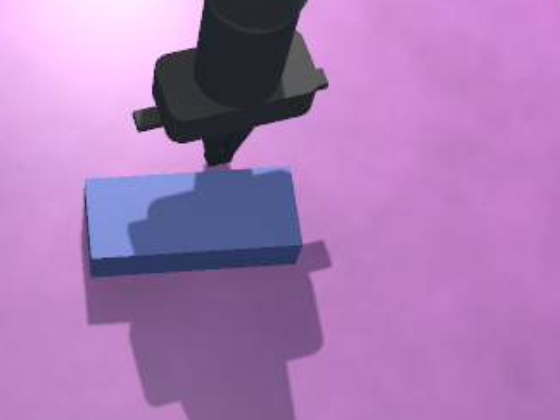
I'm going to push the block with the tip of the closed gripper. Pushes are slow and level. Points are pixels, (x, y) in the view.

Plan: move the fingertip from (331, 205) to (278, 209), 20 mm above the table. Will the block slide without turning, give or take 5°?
Yes
